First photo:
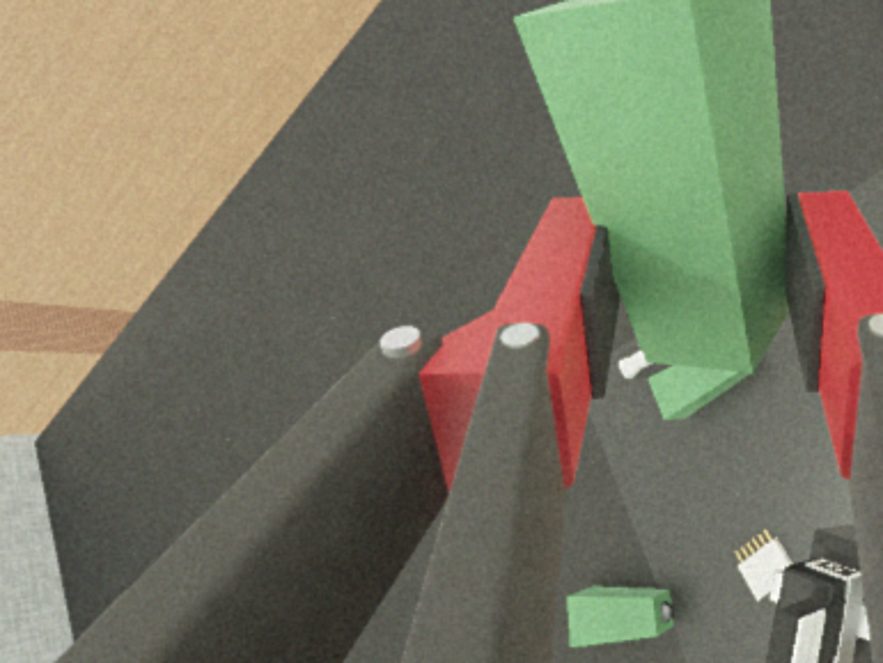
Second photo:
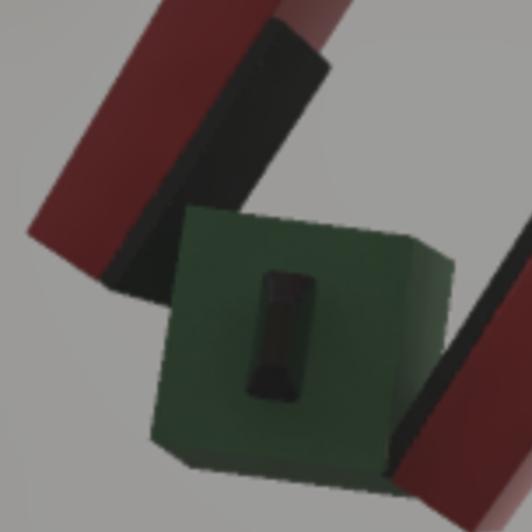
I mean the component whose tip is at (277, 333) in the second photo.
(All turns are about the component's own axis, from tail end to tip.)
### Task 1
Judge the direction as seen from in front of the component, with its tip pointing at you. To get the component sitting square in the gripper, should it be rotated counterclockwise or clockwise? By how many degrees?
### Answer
26° clockwise

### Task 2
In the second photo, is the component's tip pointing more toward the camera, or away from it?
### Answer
Toward

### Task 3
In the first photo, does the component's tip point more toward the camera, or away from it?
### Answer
Away
